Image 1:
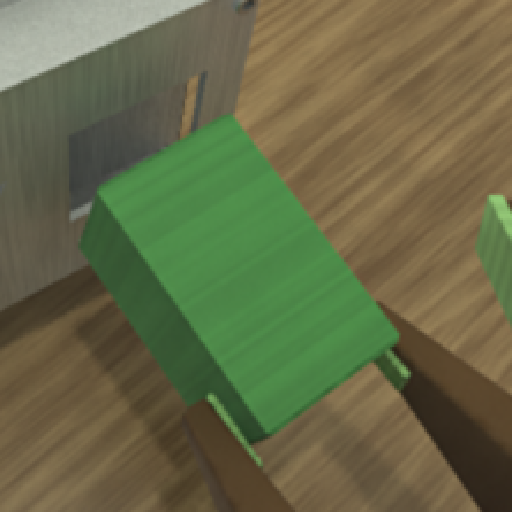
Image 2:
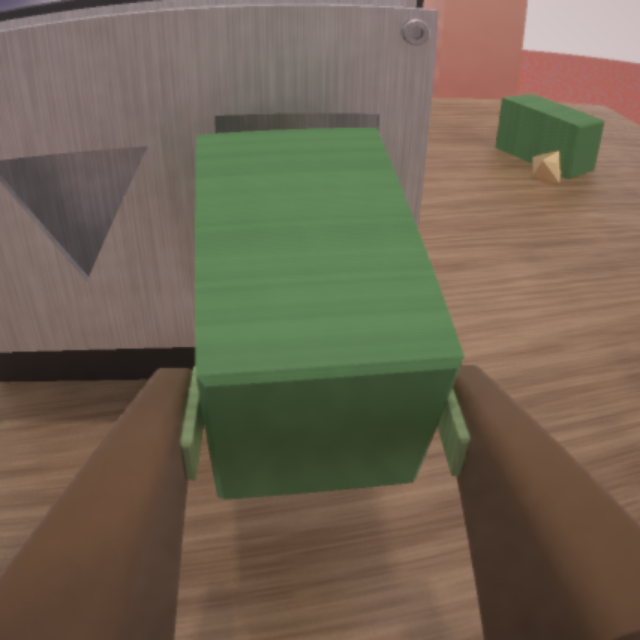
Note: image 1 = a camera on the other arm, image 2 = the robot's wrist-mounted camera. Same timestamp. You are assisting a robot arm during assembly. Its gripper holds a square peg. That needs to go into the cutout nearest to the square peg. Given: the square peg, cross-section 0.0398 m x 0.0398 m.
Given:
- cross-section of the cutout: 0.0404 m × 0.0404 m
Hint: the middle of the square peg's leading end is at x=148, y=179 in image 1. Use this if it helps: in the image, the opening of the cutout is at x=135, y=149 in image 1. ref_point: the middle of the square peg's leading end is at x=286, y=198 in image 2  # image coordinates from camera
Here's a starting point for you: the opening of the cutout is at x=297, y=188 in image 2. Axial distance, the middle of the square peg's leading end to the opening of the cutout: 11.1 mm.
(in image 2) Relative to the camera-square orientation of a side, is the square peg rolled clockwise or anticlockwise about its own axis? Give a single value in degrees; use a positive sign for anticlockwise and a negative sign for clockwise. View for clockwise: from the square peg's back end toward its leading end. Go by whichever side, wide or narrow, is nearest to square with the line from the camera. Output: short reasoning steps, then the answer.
Across its leading end, its midline runs from x=208, y=202 to x=362, y=194
Square to the camera, that would run from x=209, y=211 to x=362, y=186
So it's rolled about 8° clockwise
So: -8
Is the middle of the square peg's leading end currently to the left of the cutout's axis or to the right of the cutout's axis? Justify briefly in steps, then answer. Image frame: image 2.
Leading end at x=286, y=198, cutout at x=297, y=188
Gap along the axis ≈ 11.1 mm
Pushed straight in, it lands at x=284, y=180
Its miss has a component of 11.7 px to the left
Scale that way ≈ 3.91 px/mm
Offset = 11.7 / 3.91 = 3.0 mm
So: Left
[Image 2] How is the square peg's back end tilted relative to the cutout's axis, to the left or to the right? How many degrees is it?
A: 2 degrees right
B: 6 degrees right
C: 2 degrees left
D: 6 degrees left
A
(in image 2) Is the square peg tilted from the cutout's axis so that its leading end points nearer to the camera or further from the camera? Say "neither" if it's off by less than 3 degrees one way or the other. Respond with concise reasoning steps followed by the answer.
If it were straight, the square peg would be seen about 25° from end-on
It's seen about 37° from end-on
Its back end leans 37 - 25 = 12° further from the camera, so its leading end points nearer to the camera
So: Nearer
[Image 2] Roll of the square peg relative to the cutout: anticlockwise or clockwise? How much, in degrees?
0 degrees
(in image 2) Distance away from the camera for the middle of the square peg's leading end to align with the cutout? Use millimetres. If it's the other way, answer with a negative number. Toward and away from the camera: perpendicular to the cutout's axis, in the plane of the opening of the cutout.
2.6
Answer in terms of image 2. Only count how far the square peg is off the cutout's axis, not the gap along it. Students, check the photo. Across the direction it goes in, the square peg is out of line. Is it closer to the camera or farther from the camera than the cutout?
Closer
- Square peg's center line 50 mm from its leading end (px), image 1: x=265, y=341
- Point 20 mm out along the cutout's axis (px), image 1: x=177, y=204
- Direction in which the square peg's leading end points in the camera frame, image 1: [-0.56, -0.79, 0.22]
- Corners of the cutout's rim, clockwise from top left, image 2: x=214, y=115, x=379, y=114, x=369, y=254, x=222, y=257
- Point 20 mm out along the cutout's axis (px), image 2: x=301, y=223
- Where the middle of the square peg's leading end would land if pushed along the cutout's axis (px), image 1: x=125, y=149
